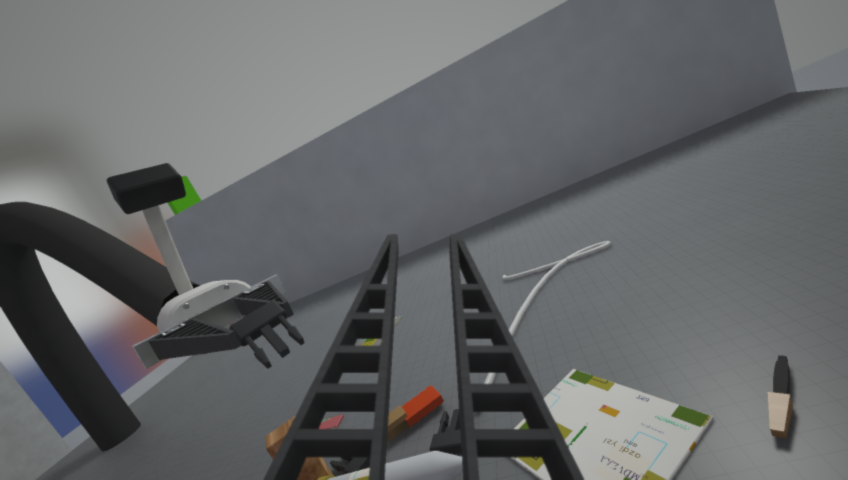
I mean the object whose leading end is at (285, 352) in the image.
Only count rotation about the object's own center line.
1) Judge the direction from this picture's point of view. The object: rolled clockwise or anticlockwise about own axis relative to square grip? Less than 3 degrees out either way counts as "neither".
Anticlockwise
